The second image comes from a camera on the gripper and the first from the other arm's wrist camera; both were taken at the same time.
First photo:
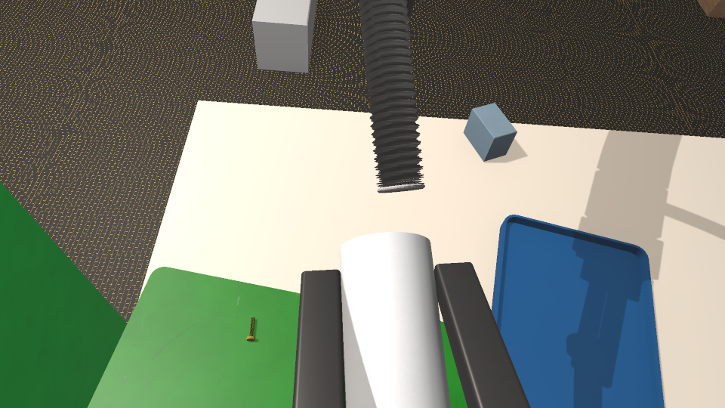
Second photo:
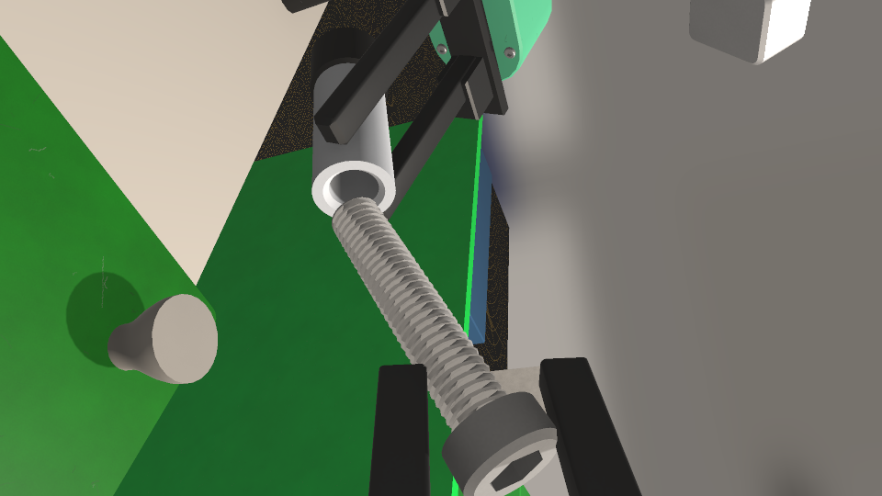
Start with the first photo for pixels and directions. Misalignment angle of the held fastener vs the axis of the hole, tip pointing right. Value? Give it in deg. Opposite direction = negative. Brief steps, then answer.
Tip at (401, 190)
50 mm back along its center line: (386, 37)
If it were straight, that would be at (388, 64)
The difference has a component of 0.7 px left
At about 2.93 px/mm, that's 0.7 / 2.93 = 0.2 mm
Its tail end leans asin(0.2 / 50) = 0° that way
Final answer: 0
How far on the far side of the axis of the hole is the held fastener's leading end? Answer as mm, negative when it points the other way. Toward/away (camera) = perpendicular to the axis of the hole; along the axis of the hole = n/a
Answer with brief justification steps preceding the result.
The first photo: tip at (401, 190), hole at (384, 247)
The second photo: tip at (354, 216), hole at (354, 192)
Let g be the gap along the axis, d the offset away from the first photo's camera, and s the offset to the right in the first photo
s ≈ 6.8 mm
In the first photo it looks 17.7 mm out along the axis: 0.95 g - 0.3 d + 0.01 s = 17.7
In the second photo it looks -0.3 mm across the axis (right is positive): -0.97 d - 0.24 s = -0.3
Solving: g = 18.1 mm, d = -1.4 mm
Final answer: -1.4
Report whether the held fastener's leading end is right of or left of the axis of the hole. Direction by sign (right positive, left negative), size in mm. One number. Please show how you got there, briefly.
Tip at (401, 190), hole at (384, 247)
Gap along the axis ≈ 18.0 mm
Pushed straight in, it lands at (406, 244)
Its miss has a component of 22.0 px right
Scale that way ≈ 3.25 px/mm
Offset = 22.0 / 3.25 = 6.8 mm
Final answer: 6.8
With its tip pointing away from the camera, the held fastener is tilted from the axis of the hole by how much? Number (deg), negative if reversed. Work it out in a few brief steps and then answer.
Tip at (401, 190)
50 mm back along its center line: (386, 37)
If it were straight, that would be at (388, 64)
The difference has a component of 35.5 px towards the camera
At about 1.97 px/mm, that's 35.5 / 1.97 = 18.0 mm
Its tail end leans asin(18.0 / 50) = 21° that way, so its tip points away from the camera
Final answer: 21
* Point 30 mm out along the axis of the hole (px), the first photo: (377, 161)
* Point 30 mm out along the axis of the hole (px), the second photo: (357, 260)
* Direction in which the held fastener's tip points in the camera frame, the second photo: [-0.47, -0.63, 0.61]
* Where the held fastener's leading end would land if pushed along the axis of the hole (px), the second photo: (352, 177)
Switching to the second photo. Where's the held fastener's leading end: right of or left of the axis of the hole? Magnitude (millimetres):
Left, 0.3 mm
